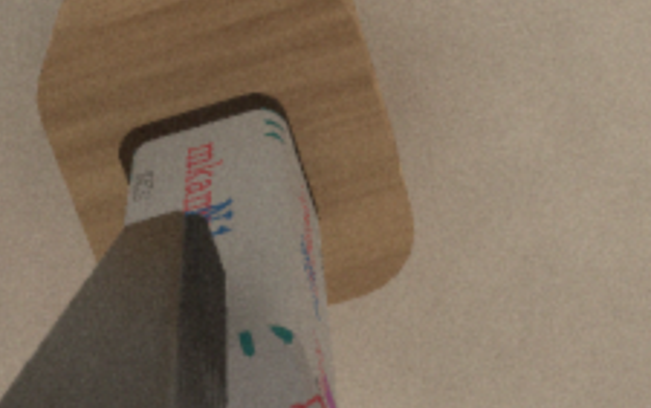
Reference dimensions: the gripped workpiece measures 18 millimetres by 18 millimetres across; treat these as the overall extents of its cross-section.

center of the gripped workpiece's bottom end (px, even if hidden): [226, 192]
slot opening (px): [219, 186]
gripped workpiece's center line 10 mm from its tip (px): [226, 230]
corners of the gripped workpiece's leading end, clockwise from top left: [136, 149], [273, 109], [315, 234], [181, 271]
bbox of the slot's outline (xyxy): [109, 84, 326, 282]
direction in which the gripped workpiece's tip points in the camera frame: [0.01, -0.42, 0.91]
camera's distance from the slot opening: 19.3 cm
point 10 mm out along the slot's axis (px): [219, 223]
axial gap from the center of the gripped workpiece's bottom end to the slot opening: 1.1 mm
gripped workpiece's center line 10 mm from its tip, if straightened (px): [226, 230]
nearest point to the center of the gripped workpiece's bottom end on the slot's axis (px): [219, 190]
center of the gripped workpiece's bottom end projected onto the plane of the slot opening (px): [226, 188]
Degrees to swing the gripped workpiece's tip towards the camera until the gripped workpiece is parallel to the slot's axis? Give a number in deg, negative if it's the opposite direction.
0
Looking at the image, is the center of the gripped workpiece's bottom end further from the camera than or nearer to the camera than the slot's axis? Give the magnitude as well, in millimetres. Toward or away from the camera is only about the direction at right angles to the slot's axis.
0.3 mm further
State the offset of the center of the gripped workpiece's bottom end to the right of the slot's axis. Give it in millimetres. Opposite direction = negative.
0.8
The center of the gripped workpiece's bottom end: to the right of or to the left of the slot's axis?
right
